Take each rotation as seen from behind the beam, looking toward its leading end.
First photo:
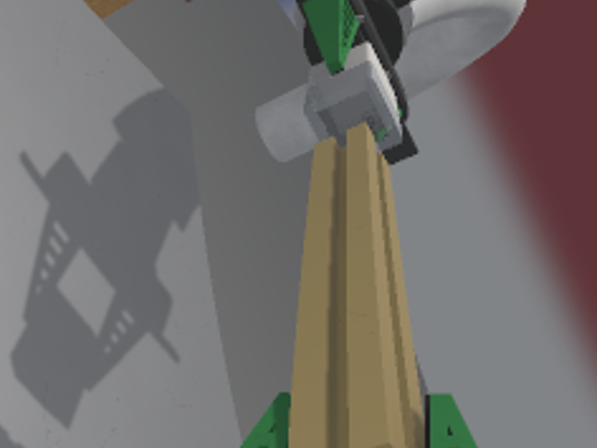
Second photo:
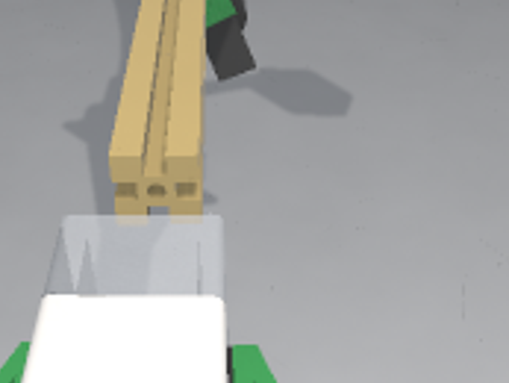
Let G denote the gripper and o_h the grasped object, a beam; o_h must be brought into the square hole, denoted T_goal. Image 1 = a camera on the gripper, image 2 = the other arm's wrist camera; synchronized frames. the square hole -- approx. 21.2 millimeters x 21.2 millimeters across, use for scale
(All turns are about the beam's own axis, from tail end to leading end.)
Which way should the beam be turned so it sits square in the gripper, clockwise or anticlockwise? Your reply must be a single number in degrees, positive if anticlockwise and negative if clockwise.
-21
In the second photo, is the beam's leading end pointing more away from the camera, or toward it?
Toward
